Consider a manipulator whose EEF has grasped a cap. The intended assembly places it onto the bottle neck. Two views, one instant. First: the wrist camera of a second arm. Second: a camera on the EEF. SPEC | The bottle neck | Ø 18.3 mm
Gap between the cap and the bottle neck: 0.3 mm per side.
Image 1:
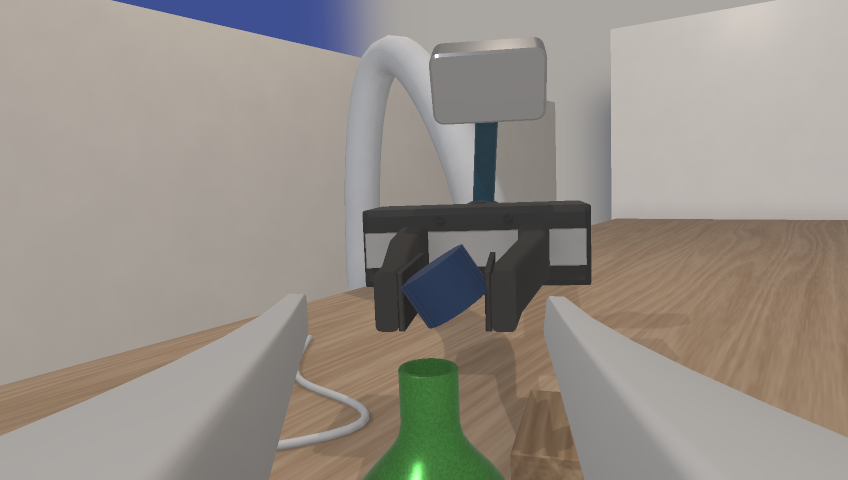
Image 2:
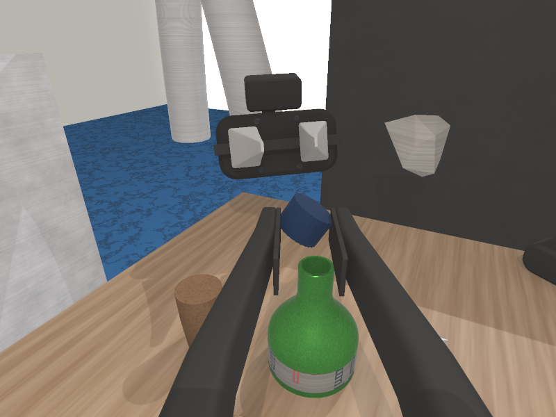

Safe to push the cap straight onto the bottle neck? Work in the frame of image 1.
No. Swing the cap's upper end 33° right and 3° to the near side, pivoting on its bottom. Move the cap 10.0 mm left and 2.3 mm to the far side. Then guide it straight on.
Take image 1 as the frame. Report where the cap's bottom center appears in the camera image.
[459, 306]
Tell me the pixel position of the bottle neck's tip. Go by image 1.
[428, 367]
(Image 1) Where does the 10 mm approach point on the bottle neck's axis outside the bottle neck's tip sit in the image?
[426, 335]
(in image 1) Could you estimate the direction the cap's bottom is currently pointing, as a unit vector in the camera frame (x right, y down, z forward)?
[0.57, 0.82, 0.04]
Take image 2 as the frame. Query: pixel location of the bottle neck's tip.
[316, 265]
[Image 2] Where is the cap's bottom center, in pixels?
[296, 231]
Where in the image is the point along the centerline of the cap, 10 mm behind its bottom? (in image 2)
[308, 215]
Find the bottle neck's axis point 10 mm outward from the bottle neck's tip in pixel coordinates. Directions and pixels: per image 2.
[317, 248]
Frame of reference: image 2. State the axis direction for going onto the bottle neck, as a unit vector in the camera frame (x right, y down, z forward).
[0.00, 0.89, 0.45]
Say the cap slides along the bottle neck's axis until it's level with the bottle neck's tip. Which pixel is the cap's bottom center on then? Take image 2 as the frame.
[296, 264]
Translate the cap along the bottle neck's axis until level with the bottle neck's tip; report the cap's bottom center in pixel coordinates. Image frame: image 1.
[461, 368]
